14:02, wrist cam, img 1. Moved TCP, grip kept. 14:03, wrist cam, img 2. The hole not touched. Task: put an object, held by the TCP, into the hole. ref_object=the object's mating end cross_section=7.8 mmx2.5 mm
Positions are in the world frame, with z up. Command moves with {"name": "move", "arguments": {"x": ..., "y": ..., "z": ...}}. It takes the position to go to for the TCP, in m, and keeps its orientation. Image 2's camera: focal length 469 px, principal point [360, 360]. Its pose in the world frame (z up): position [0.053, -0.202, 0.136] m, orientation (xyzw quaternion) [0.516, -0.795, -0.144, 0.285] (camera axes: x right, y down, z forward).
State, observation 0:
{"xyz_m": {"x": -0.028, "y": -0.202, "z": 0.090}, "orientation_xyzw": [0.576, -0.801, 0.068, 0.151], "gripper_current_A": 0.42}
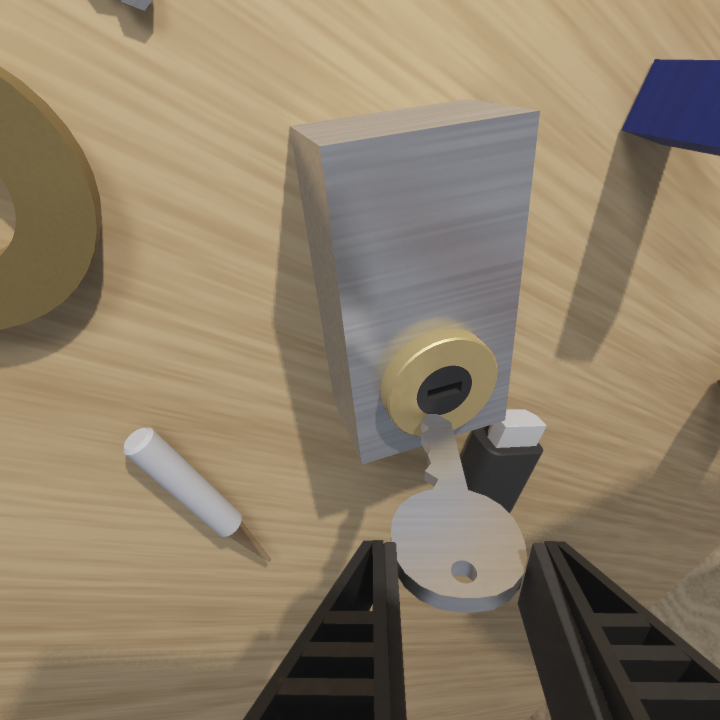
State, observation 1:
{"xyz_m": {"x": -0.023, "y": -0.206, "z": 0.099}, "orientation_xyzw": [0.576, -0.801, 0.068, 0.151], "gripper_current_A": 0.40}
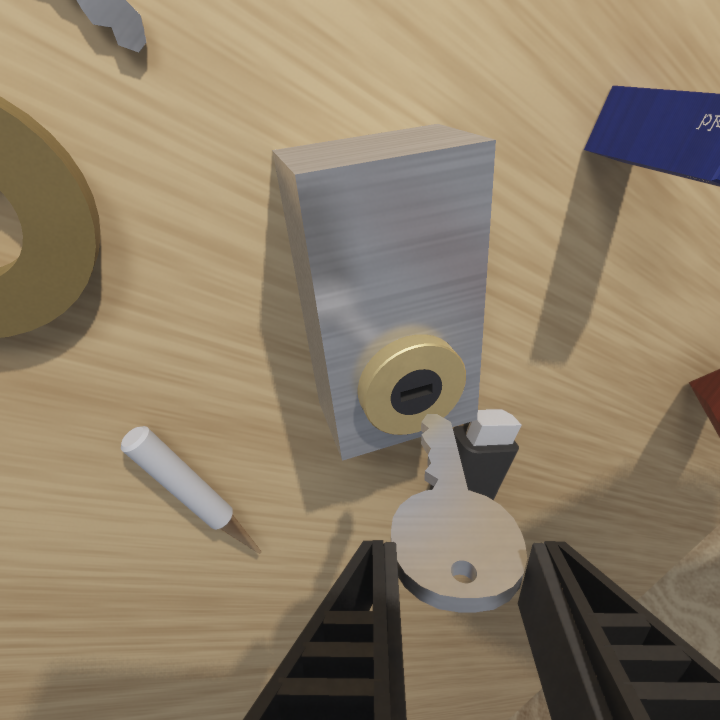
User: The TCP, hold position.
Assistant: {"name": "move", "arguments": {"x": -0.023, "y": -0.206, "z": 0.099}}
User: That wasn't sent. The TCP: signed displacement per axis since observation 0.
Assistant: {"x": 0.005, "y": -0.004, "z": 0.009}
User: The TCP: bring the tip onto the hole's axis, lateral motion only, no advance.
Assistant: {"name": "move", "arguments": {"x": -0.022, "y": -0.206, "z": 0.099}}
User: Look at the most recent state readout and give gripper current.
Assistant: 0.40 A
